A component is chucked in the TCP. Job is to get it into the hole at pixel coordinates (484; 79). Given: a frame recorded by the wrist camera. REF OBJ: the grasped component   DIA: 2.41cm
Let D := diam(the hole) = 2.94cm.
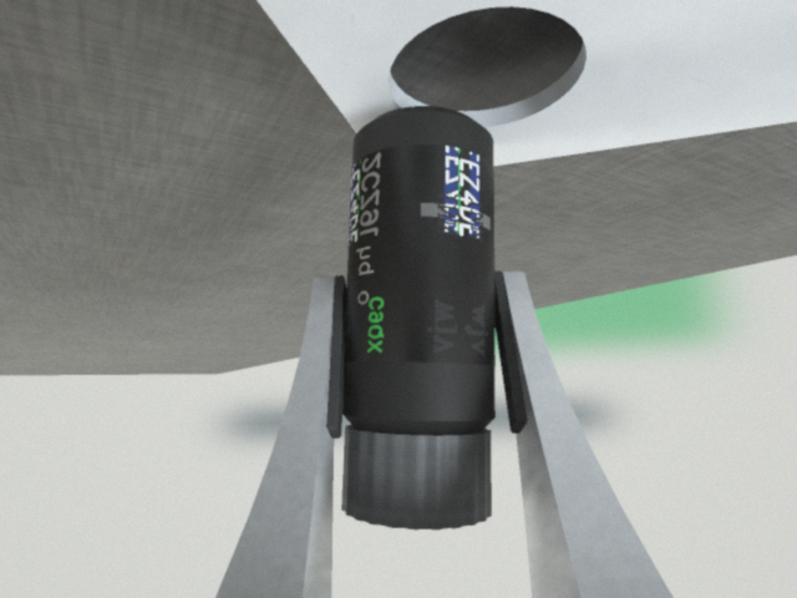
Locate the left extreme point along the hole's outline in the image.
(389, 89)
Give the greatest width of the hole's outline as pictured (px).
200 px
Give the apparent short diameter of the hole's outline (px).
117 px
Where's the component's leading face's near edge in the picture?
(417, 105)
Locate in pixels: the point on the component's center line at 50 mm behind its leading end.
(417, 433)
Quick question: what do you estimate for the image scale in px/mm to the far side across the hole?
4.0
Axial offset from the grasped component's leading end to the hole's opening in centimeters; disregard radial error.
0.34 cm
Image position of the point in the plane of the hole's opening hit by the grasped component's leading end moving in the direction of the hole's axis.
(422, 119)
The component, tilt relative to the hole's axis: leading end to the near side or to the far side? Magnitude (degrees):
near side, 0.5 degrees
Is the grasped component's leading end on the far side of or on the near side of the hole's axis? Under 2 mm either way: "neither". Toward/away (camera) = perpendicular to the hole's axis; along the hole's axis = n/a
far side
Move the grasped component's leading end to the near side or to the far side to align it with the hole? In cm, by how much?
near side, 0.99 cm
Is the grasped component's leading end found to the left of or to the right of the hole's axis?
left
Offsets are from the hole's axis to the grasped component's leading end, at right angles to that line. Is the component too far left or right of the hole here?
left
